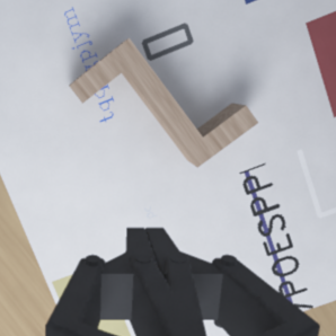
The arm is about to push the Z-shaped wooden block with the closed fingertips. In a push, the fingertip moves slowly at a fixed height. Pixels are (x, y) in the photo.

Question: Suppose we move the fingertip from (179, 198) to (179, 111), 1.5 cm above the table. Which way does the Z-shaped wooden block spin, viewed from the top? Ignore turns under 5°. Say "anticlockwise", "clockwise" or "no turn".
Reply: anticlockwise
